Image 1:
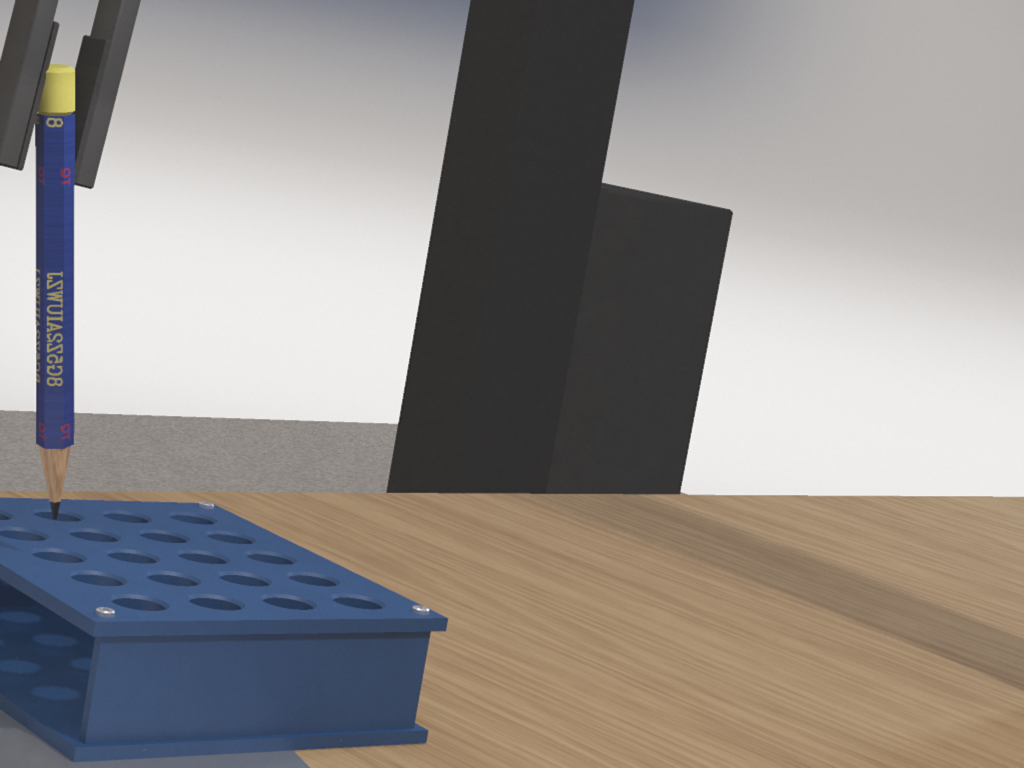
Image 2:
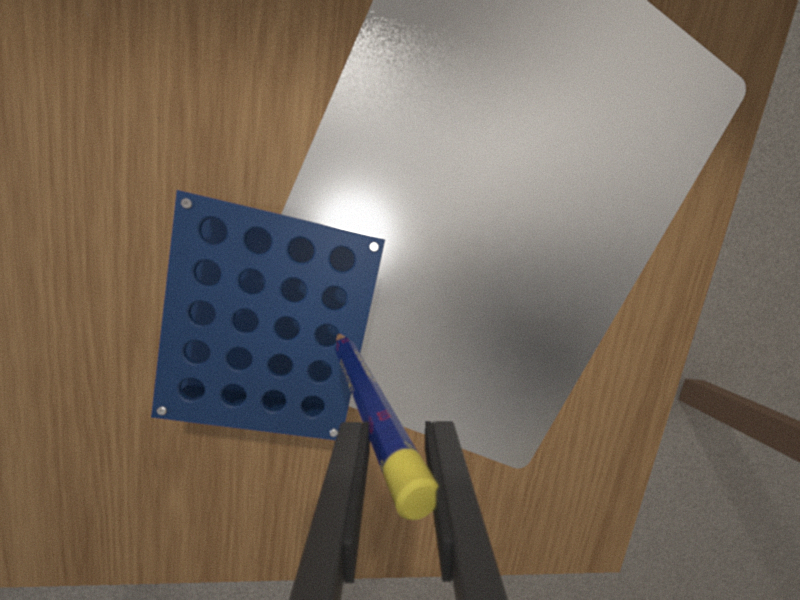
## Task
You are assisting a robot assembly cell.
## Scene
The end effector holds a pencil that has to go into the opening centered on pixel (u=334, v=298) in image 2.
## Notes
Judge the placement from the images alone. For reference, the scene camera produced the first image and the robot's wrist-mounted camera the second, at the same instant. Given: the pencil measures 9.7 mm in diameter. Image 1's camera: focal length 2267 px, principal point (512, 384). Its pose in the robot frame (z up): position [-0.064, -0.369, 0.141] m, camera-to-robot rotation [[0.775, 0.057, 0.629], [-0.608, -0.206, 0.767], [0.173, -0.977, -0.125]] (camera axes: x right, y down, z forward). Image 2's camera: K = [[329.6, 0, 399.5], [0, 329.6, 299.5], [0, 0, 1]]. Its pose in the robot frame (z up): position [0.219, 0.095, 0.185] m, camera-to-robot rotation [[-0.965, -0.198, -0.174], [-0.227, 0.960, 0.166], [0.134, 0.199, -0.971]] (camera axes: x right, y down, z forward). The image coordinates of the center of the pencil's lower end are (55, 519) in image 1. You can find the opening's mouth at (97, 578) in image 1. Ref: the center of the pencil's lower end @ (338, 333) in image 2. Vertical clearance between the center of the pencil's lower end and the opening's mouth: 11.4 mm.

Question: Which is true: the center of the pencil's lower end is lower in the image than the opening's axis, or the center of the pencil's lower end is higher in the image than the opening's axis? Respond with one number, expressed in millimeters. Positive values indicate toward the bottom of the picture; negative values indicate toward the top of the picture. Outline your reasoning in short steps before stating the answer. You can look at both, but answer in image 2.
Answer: Leading end at (338, 333), opening at (334, 298)
Gap along the axis ≈ 11.4 mm
Pushed straight in, it lands at (339, 327)
Its miss has a component of 29.2 px toward the bottom of the picture
Scale that way ≈ 1.72 px/mm
Offset = 29.2 / 1.72 = 17.0 mm
Final answer: 17.0
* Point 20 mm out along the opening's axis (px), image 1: (109, 502)
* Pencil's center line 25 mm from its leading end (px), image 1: (55, 427)
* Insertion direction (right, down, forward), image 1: [-0.17, 0.98, 0.13]
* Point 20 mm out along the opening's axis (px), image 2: (331, 306)
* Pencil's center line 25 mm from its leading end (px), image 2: (345, 349)
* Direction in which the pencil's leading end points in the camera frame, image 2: [-0.31, -0.20, 0.93]
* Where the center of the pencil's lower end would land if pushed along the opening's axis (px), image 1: (48, 561)
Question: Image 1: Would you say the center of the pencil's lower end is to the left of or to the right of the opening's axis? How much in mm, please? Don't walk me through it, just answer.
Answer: 13.0 mm left
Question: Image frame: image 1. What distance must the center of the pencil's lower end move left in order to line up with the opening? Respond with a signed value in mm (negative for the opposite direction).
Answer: -13.0
